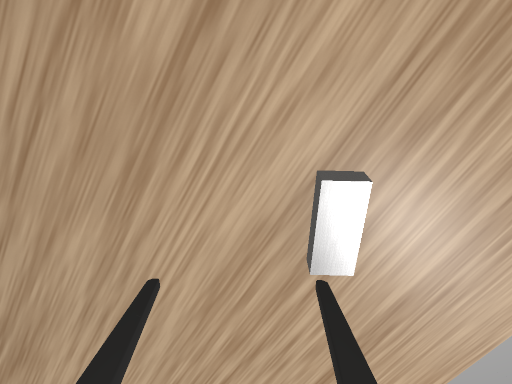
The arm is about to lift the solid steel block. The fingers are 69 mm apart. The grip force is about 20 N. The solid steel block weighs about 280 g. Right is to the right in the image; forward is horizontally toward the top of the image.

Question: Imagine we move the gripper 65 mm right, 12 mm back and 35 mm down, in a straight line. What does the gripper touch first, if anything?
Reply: Nothing

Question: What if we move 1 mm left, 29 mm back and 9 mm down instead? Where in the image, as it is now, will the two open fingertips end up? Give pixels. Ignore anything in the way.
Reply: [171, 315] and [306, 316]

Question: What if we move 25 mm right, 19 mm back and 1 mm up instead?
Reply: [219, 316] and [367, 317]
